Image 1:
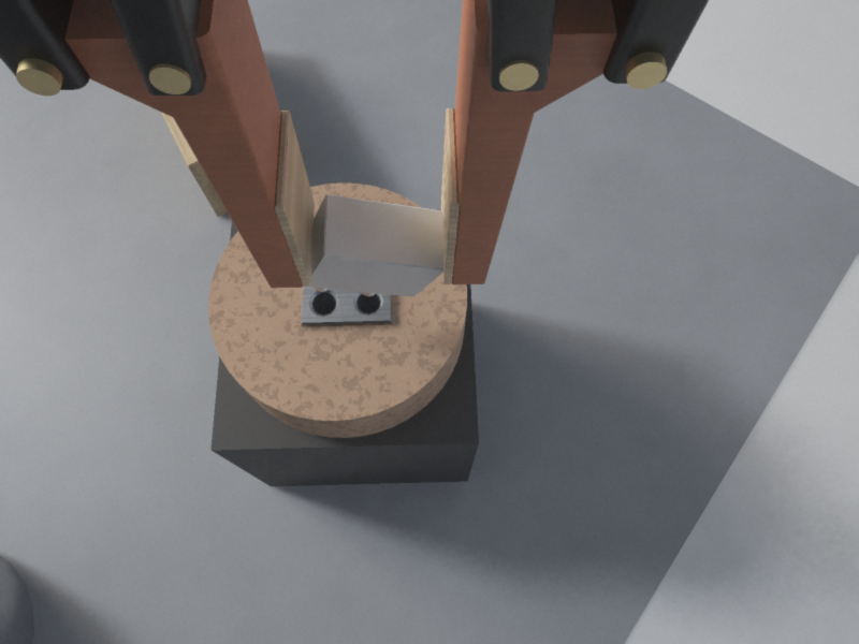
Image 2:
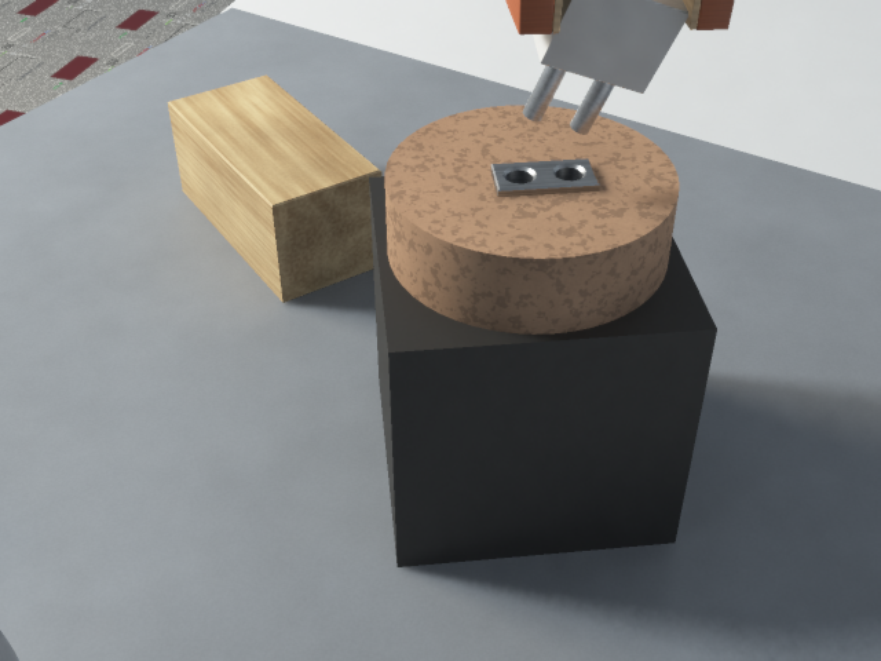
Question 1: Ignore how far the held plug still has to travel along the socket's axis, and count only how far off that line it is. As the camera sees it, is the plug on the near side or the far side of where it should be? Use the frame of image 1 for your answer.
the near side
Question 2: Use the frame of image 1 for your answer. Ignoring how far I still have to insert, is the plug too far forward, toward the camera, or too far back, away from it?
It's too far forward.
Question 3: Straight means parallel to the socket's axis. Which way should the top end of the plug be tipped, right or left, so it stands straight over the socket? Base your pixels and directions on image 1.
It should be tipped left.
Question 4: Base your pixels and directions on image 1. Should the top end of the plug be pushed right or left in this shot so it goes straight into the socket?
Left.
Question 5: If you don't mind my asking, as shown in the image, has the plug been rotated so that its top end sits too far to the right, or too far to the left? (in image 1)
Its top end sits 17° too far to the right.
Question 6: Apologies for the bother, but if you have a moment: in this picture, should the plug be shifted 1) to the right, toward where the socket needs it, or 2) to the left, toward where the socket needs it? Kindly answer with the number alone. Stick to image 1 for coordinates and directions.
2
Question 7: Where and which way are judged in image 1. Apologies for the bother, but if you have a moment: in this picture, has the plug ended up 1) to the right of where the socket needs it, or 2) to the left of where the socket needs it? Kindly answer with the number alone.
1
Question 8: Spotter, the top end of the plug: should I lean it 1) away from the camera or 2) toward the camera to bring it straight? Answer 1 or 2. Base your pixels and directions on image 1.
1
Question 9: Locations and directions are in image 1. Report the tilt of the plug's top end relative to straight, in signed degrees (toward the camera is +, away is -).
+13°
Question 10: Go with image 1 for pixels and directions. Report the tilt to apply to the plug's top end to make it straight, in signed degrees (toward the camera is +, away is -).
-13°
